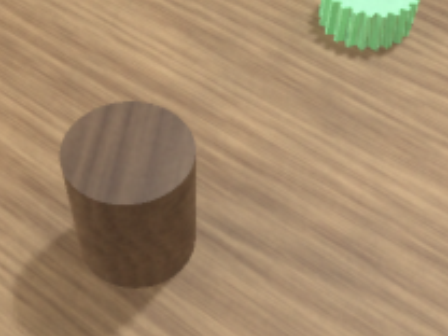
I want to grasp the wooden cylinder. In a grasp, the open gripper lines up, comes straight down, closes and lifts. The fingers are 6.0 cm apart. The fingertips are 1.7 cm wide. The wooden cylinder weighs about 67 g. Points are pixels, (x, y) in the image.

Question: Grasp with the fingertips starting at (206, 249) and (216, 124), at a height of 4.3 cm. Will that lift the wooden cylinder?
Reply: No
